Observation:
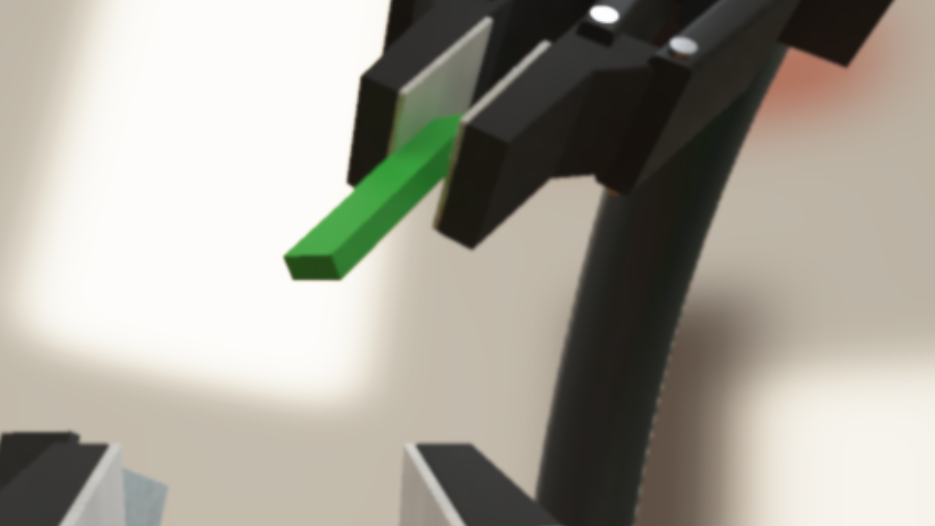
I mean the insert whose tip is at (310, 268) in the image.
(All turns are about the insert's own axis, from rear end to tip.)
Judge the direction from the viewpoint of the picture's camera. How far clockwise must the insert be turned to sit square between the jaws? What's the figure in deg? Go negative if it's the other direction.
32
